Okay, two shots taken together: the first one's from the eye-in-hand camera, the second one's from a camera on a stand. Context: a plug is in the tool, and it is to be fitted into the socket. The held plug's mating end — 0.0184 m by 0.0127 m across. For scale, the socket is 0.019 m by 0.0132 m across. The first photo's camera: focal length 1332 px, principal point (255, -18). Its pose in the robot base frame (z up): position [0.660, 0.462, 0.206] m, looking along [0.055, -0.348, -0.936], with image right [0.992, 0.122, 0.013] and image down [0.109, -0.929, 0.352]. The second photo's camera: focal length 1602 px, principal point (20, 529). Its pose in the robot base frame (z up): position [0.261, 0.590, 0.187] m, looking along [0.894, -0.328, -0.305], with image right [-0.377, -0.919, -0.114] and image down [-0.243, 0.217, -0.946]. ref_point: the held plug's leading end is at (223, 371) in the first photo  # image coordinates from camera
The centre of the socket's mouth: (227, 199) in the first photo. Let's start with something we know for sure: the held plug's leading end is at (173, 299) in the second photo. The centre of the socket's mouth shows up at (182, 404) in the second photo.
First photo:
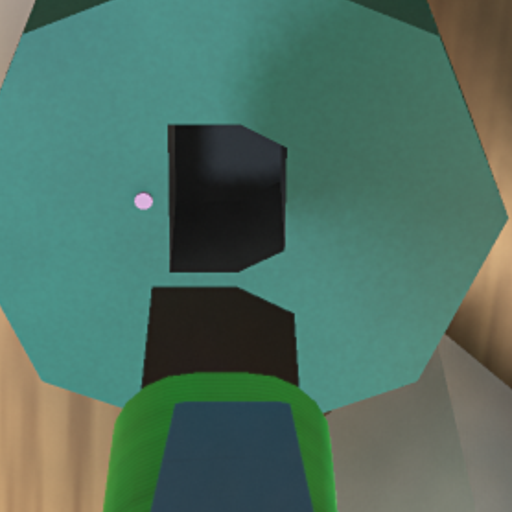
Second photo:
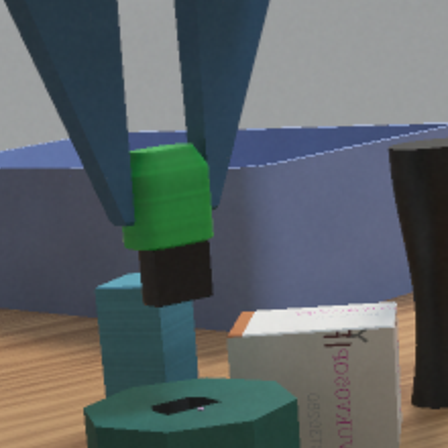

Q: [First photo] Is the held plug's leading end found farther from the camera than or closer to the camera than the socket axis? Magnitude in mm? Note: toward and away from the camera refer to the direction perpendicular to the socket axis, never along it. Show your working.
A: The first photo: tip at (223, 371), socket at (227, 199)
The second photo: tip at (173, 299), socket at (182, 404)
Let g be the gap along the axis, d the offset away from the first photo's camera, and s the offset to the right in the first photo
s ≈ -0.2 mm
In the first photo it looks 15.5 mm out along the axis: 0.5 g + 0.87 d = 15.5
In the second photo it looks 29.9 mm out along the axis: 0.97 g + 0.13 d + 0.2 s = 29.9
Solving: g = 30.9 mm, d = 0.1 mm
Answer: Farther, 0.1 mm
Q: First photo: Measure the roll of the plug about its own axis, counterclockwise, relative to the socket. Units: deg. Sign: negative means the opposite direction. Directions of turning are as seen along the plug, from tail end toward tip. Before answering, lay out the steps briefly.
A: Across its tip, its midline runs from (153, 371) to (292, 371)
Matched to the socket, that would run from (153, 371) to (292, 371)
So it's rolled about 0°
Answer: 0
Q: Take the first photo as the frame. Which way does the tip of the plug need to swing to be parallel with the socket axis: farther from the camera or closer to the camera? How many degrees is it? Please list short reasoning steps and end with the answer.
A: Tip at (223, 371)
10 mm back along its center line: (222, 446)
If it were straight, that would be at (222, 446)
The difference has a component of 0.0 px farther from the camera
At about 9.68 px/mm, that's 0.0 / 9.68 = 0.0 mm
Its tail end leans asin(0.0 / 10) = 0° that way
Answer: 0°
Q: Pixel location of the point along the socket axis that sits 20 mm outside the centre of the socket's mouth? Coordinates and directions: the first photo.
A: (226, 302)
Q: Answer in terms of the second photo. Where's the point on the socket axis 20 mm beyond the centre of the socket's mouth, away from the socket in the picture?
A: (176, 337)
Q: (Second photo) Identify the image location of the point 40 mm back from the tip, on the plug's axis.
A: (161, 156)
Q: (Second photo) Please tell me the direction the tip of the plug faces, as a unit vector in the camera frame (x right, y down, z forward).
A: [0.11, 0.95, 0.30]
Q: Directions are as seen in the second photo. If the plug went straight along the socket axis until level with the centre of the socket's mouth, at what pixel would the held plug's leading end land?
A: (182, 404)
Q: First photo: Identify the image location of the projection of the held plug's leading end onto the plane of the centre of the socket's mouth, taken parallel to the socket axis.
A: (226, 200)
